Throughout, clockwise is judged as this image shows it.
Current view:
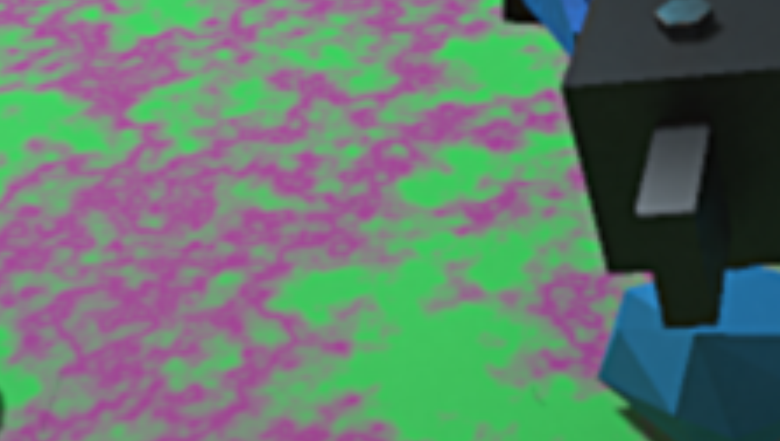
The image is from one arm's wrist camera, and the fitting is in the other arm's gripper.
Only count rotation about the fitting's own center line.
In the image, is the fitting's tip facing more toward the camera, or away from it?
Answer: Toward
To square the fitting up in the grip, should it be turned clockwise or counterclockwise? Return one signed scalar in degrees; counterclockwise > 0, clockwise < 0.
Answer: -10
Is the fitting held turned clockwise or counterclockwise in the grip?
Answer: Counterclockwise
